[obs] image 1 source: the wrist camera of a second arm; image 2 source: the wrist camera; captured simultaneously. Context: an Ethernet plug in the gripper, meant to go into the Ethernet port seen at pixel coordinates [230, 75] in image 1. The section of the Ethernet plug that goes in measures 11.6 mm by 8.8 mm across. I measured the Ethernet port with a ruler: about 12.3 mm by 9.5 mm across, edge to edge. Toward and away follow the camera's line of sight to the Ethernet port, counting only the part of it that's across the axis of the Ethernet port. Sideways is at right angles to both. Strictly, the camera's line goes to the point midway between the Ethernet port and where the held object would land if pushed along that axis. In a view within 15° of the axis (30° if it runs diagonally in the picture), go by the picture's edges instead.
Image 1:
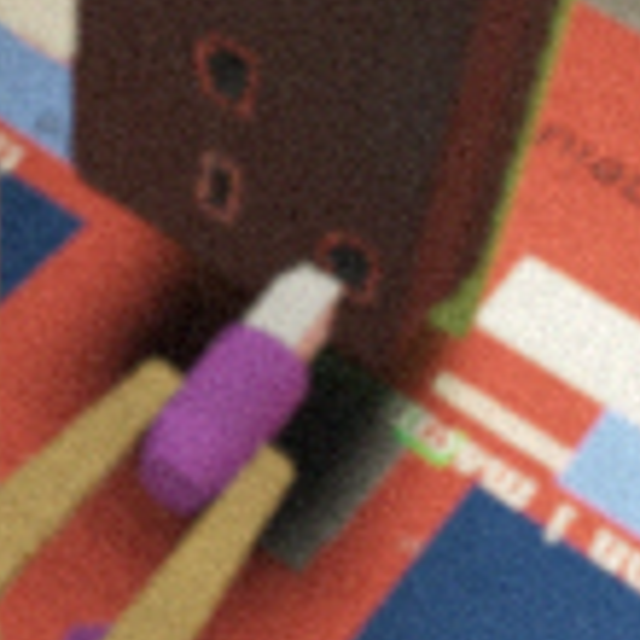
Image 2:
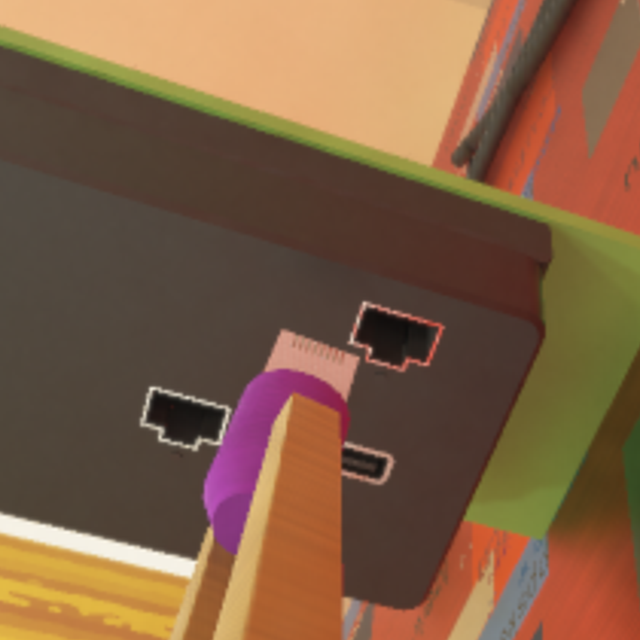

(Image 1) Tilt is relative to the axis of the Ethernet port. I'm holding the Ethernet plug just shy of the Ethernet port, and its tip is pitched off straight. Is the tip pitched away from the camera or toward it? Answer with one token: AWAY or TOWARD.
AWAY
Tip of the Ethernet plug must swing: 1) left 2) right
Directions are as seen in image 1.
2
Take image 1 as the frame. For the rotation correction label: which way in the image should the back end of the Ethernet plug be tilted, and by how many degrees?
Left, 2°
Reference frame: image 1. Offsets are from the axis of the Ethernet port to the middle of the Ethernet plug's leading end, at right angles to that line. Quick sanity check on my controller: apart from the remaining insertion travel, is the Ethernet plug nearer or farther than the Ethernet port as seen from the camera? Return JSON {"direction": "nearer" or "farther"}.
{"direction": "farther"}
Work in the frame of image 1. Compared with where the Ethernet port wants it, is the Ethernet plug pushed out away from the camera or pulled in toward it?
Pushed out
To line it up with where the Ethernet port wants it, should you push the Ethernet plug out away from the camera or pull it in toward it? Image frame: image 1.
Pull in
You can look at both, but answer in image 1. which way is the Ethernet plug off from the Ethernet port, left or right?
right
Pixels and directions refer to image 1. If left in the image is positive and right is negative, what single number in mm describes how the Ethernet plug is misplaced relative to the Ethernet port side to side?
-33 mm
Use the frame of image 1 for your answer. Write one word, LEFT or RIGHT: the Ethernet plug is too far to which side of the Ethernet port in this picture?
RIGHT
